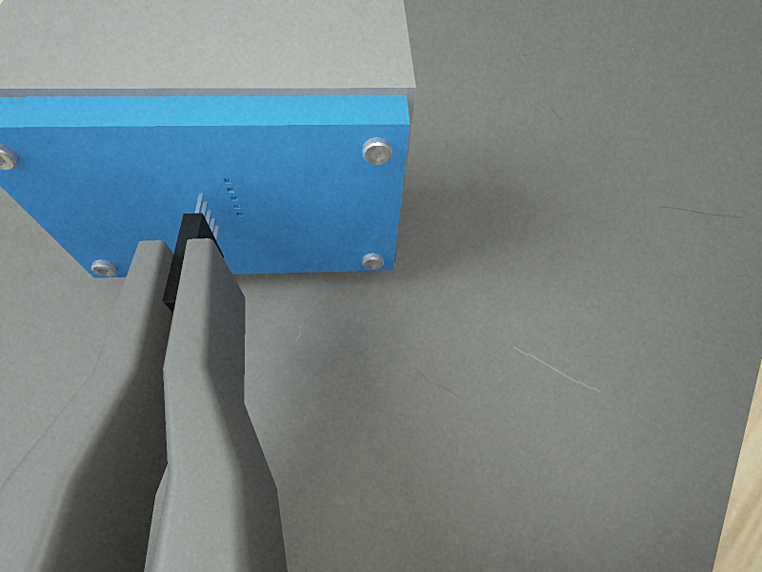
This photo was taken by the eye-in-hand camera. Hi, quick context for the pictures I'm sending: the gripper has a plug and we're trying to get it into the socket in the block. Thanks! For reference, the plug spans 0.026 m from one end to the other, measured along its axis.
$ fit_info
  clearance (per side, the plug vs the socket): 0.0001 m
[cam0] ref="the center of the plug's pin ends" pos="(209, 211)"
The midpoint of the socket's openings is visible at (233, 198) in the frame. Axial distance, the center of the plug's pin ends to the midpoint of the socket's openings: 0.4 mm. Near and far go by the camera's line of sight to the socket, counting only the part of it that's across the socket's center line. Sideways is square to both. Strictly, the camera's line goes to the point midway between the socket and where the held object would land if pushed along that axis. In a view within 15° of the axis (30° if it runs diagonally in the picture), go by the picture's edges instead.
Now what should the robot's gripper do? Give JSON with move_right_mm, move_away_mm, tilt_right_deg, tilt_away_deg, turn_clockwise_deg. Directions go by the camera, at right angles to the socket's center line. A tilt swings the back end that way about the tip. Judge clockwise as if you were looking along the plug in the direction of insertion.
{"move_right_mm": 4.1, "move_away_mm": -5.2, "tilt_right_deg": 1, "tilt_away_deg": 2, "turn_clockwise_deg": 2}
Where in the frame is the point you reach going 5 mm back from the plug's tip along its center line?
(206, 230)
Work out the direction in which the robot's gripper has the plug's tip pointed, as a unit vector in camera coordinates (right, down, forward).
[-0.06, -0.84, 0.54]
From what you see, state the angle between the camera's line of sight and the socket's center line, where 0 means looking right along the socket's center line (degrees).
51°
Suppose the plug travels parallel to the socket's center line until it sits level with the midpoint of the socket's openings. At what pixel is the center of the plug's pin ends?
(210, 210)
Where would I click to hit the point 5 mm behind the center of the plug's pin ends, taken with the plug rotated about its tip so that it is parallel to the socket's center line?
(206, 230)
